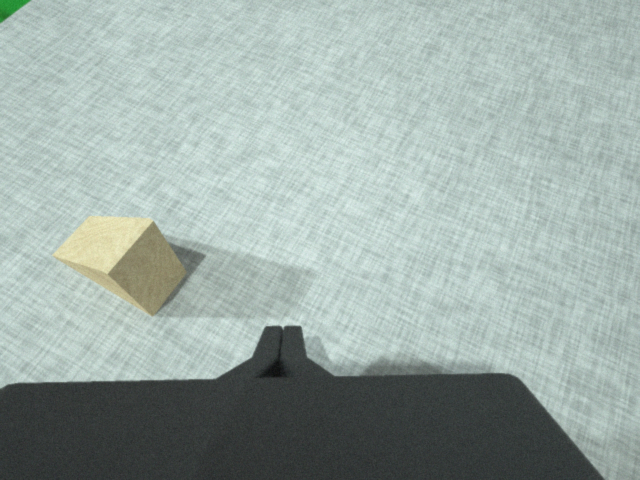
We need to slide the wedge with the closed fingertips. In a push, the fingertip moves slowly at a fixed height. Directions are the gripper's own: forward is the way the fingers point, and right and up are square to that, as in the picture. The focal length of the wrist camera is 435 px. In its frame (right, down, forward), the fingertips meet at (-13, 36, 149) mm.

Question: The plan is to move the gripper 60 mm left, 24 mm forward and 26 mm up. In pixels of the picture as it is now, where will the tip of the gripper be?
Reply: (126, 254)

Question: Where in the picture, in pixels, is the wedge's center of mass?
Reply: (121, 258)

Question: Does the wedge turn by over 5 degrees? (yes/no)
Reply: no

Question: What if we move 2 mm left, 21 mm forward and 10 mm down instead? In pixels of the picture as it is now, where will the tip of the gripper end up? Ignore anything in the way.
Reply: (282, 342)
